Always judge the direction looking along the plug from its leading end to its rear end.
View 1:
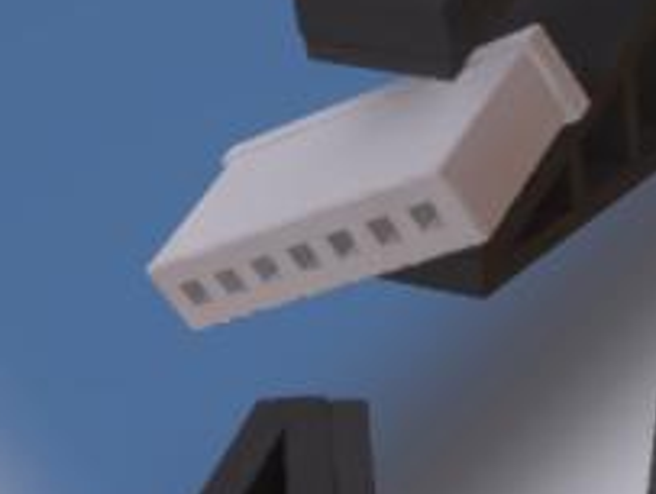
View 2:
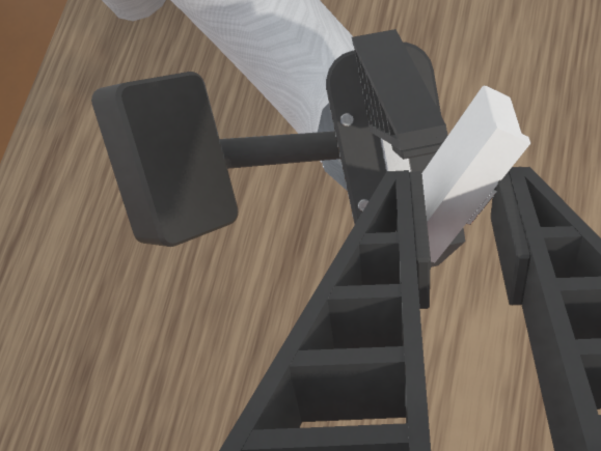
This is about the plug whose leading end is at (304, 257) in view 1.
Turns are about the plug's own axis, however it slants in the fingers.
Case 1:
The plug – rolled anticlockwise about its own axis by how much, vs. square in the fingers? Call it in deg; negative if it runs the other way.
29.1
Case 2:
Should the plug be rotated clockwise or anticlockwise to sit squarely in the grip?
clockwise
